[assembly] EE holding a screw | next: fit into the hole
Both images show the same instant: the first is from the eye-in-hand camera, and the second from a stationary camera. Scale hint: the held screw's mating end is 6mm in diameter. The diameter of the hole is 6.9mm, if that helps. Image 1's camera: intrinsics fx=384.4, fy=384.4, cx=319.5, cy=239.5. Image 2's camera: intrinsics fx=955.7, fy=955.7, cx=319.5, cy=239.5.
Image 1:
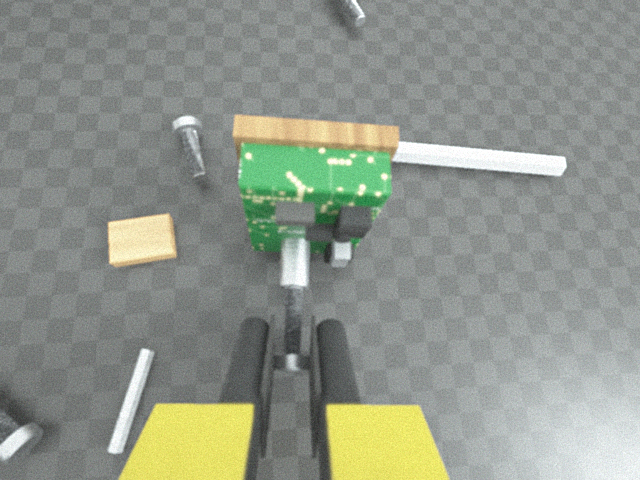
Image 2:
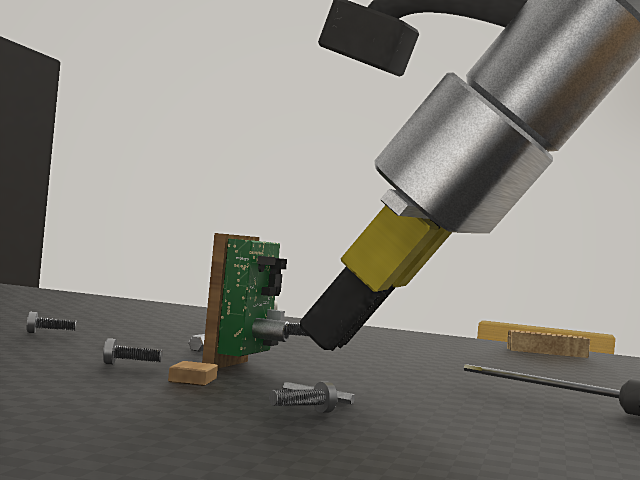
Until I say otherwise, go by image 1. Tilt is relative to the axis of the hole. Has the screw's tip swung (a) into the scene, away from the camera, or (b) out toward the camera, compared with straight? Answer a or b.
a
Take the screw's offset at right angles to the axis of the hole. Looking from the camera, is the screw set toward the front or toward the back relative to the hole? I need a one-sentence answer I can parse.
It is set toward the front.
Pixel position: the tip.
(294, 288)
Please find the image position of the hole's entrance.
(293, 288)
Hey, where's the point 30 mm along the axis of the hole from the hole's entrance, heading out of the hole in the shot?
(290, 386)
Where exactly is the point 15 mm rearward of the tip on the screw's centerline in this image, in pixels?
(292, 335)
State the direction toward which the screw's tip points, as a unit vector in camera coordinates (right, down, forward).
[0.01, -0.93, 0.36]
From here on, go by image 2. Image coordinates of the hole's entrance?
(286, 331)
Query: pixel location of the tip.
(287, 328)
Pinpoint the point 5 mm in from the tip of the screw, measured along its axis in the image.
(297, 329)
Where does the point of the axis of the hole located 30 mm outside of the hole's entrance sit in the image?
(347, 339)
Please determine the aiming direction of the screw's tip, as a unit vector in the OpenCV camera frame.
[-0.95, -0.04, 0.32]
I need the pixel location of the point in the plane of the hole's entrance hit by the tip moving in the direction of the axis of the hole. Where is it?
(287, 328)
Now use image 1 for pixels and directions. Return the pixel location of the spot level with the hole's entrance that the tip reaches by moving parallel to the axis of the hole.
(294, 287)
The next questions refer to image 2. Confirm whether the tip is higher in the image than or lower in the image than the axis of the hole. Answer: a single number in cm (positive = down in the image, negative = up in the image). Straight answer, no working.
-0.16
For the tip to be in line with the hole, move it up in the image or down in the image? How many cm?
0.16 cm down
